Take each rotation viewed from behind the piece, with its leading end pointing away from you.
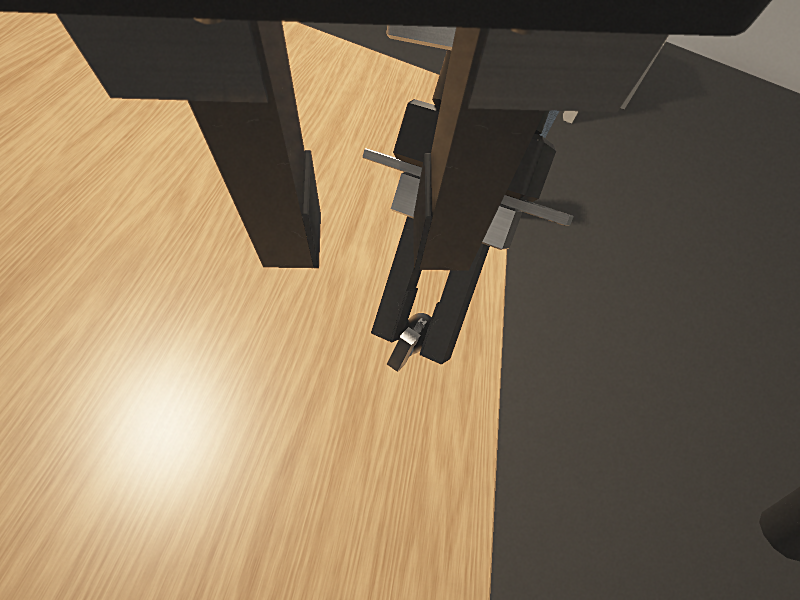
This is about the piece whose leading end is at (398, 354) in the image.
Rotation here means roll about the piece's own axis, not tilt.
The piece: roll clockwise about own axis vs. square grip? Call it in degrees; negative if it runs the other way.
-13
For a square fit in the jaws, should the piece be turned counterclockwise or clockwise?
Clockwise
